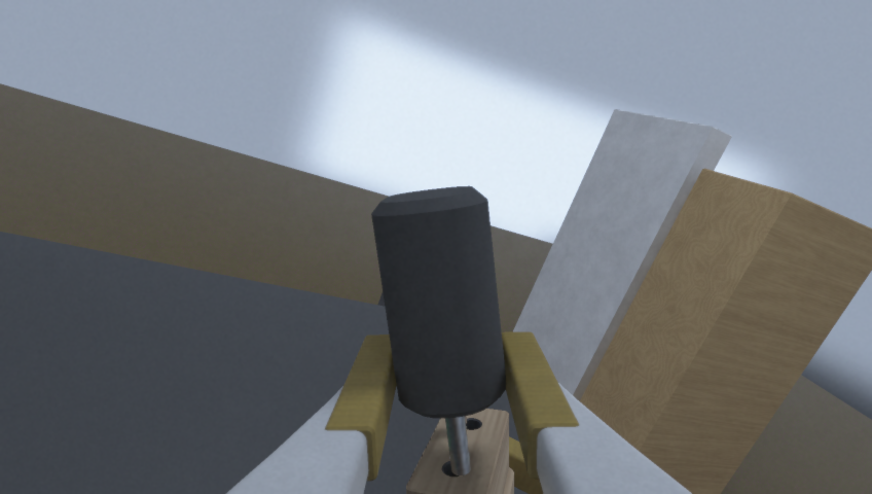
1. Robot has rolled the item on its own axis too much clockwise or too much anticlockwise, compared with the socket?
anticlockwise
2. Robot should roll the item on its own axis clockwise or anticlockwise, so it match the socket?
clockwise
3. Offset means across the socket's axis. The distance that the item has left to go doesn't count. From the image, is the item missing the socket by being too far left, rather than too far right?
Yes
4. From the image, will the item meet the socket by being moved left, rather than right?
No
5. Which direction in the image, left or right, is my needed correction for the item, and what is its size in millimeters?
Right, 1 mm
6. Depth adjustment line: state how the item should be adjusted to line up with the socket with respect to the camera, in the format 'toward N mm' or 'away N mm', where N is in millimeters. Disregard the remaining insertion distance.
away 3 mm
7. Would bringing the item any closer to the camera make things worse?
Yes
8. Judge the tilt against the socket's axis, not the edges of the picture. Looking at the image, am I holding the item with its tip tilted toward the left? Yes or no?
No
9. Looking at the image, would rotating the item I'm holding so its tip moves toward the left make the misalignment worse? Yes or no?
No
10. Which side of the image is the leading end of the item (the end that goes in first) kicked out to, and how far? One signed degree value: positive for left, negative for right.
-5°
